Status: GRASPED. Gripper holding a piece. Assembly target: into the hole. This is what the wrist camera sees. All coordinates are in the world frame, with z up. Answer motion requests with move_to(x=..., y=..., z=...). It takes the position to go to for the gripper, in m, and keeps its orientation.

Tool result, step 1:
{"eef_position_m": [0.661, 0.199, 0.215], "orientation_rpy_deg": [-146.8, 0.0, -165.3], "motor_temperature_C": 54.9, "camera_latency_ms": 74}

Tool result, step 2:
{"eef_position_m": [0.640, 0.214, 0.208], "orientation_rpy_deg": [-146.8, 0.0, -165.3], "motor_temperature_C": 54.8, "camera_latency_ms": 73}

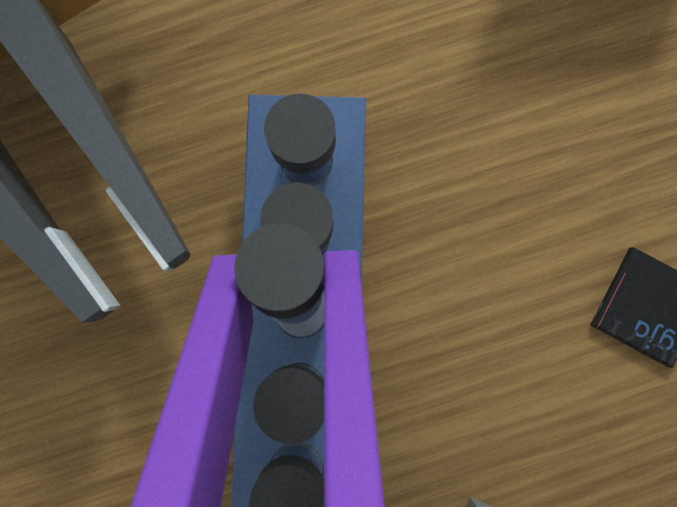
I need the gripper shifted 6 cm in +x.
move_to(x=0.700, y=0.214, z=0.208)
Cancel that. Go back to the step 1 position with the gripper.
move_to(x=0.661, y=0.199, z=0.215)
